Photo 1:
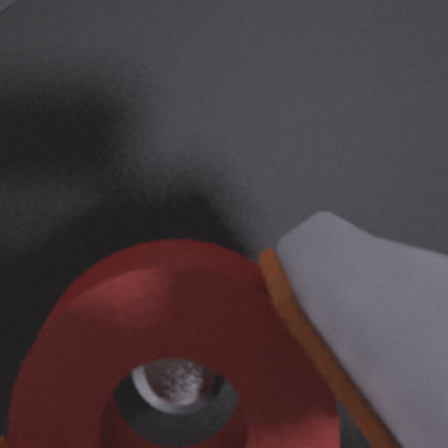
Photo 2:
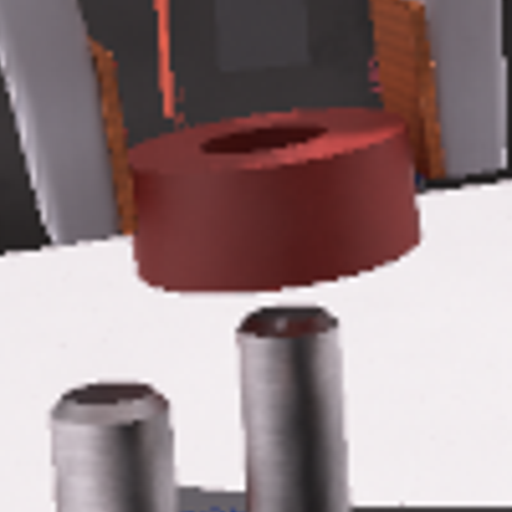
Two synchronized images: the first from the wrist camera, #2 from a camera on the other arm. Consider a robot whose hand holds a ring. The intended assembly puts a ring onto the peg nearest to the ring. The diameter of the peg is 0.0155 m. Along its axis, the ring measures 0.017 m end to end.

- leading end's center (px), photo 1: [176, 383]
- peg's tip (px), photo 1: [180, 366]
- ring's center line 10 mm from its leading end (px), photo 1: [175, 409]
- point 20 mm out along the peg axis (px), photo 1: [184, 405]
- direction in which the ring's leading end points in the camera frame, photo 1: [0.00, 0.00, 1.00]
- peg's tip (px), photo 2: [287, 312]
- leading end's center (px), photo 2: [278, 254]
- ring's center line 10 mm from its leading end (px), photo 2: [269, 188]
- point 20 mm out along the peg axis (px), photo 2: [279, 178]
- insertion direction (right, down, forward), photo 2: [0.06, 0.99, 0.12]
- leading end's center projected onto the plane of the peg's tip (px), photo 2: [282, 312]
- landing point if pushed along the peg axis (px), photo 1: [175, 367]

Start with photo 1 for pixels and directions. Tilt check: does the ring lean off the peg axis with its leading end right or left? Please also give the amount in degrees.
2.6° right

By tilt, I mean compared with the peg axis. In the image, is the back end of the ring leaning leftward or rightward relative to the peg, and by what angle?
Leftward, 2.6°

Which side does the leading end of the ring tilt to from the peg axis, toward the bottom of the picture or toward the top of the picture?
up

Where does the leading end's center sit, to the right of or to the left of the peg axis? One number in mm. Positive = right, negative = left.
-0.8

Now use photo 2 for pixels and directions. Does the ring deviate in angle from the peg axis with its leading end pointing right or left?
right

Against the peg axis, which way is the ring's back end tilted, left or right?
left
